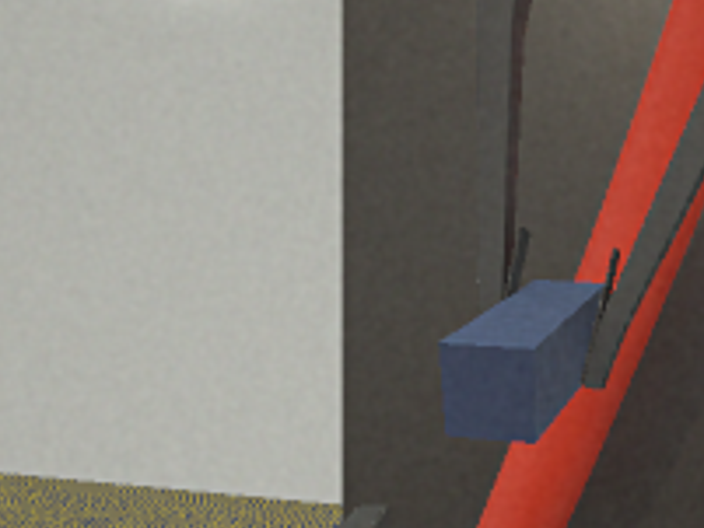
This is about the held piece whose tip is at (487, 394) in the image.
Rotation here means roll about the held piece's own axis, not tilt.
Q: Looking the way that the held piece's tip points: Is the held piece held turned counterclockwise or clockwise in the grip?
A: Clockwise

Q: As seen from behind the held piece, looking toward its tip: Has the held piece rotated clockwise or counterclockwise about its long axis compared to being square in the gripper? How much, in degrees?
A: Clockwise, 10.5°

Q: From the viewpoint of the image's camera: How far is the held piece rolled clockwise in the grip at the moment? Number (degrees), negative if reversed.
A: -10.5
